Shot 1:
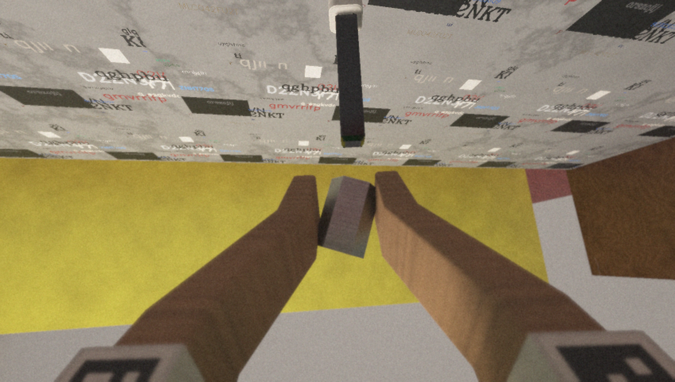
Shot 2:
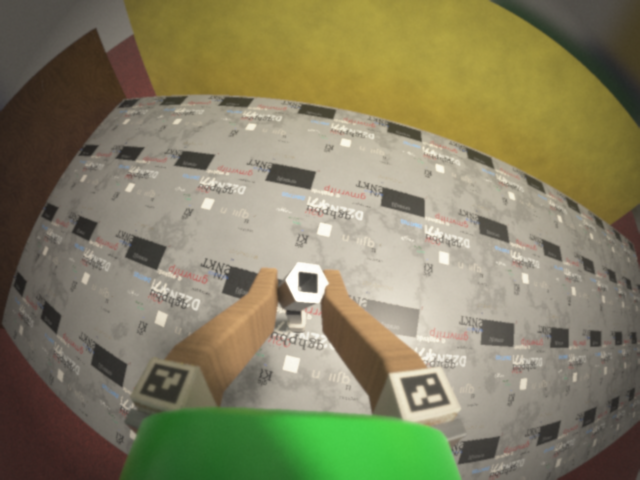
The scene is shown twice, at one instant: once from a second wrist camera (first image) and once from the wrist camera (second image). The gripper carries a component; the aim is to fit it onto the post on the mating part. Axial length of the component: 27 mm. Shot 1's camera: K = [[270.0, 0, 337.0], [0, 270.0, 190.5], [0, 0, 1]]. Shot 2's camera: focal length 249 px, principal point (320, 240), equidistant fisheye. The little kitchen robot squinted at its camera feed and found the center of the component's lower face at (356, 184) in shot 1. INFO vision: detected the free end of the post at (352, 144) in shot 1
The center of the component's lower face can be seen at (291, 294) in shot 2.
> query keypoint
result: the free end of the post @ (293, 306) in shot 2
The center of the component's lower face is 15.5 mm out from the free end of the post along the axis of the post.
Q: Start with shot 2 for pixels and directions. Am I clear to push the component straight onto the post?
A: No. Swing the component's tail end 18° left, pivoting on its leading end. Shift the component 4 mm toward the bottom of the picture. Then push it straight on.

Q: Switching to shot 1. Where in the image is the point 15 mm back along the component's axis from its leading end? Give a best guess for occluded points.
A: (346, 220)

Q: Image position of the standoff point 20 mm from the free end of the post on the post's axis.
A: (355, 193)

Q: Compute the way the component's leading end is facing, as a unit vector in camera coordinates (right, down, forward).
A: [0.27, -0.94, 0.21]

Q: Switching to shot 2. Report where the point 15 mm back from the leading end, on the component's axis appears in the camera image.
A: (300, 288)

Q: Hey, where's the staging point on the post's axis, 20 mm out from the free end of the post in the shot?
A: (292, 300)

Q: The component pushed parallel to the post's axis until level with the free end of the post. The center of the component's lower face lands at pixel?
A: (293, 300)

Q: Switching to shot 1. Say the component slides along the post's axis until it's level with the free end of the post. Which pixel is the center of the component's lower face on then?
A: (353, 148)
